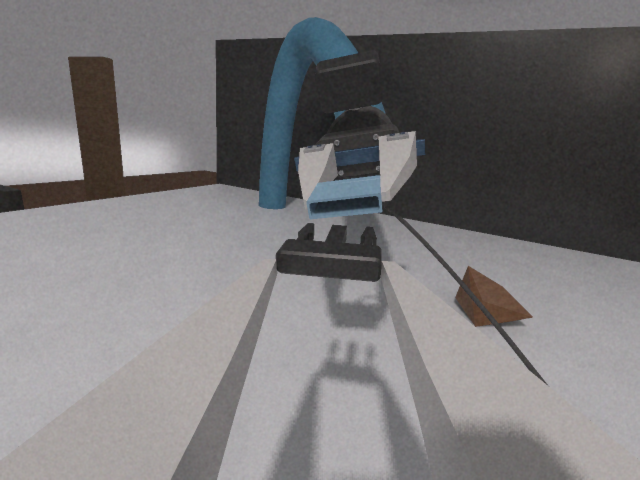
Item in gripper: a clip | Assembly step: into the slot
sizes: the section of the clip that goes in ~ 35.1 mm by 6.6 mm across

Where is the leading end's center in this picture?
(339, 231)
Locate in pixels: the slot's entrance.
(343, 206)
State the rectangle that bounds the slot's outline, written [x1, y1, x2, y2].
[308, 195, 379, 217]
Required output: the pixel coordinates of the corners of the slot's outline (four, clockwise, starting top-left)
(308, 203), (378, 195), (379, 210), (311, 217)
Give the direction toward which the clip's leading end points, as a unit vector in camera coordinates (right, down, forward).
[0.17, -0.35, 0.92]
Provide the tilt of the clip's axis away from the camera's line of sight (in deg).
20
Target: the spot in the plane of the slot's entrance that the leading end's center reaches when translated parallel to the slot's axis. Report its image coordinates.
(343, 216)
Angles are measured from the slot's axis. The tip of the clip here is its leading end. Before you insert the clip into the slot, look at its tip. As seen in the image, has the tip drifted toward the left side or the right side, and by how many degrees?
The right side, 2 degrees
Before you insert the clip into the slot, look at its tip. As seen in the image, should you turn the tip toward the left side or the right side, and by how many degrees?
The left side, 2 degrees
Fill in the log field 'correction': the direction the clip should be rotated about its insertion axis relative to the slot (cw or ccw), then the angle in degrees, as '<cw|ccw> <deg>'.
ccw 9
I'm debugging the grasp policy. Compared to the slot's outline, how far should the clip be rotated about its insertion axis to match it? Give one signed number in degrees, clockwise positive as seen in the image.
-9°
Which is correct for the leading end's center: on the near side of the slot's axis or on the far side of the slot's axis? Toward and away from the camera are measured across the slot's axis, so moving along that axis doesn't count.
far side
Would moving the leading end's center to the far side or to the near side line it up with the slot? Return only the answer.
near side
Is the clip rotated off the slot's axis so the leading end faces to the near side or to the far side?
far side
